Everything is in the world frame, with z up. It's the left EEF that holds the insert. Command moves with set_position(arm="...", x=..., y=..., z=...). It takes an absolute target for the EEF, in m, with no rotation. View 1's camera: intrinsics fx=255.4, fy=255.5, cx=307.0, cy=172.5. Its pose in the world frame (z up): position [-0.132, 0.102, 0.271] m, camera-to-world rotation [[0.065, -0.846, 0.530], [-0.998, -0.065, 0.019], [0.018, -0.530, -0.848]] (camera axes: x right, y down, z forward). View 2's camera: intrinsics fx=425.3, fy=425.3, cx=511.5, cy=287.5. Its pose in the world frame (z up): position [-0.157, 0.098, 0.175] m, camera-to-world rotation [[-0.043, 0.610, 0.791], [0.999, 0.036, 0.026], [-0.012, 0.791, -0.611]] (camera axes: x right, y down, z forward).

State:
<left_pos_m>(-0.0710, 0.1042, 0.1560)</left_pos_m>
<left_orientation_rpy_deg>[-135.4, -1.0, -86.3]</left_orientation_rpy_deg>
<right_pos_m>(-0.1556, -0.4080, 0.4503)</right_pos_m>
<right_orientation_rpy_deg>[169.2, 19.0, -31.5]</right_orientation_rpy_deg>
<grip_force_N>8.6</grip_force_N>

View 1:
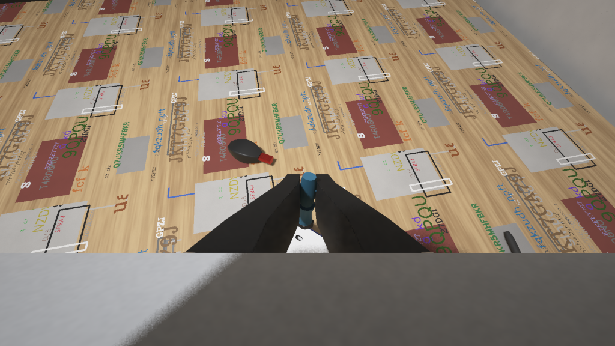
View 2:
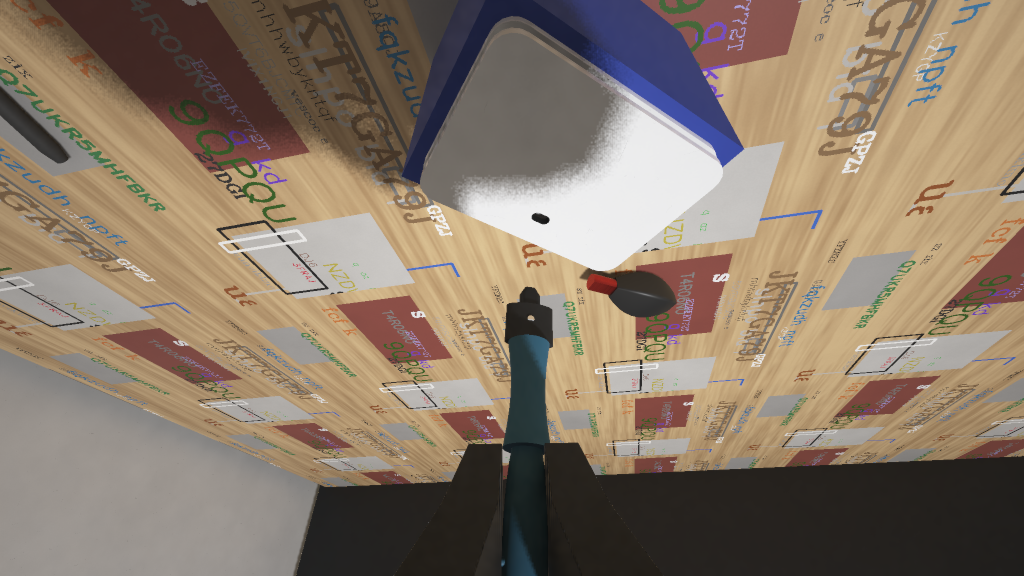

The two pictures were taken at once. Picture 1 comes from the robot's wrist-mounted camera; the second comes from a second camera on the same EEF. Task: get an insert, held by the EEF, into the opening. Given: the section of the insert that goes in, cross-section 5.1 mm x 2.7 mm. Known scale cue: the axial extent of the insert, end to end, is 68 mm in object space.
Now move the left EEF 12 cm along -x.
set_position(arm="left", x=-0.1910, y=0.1042, z=0.1560)
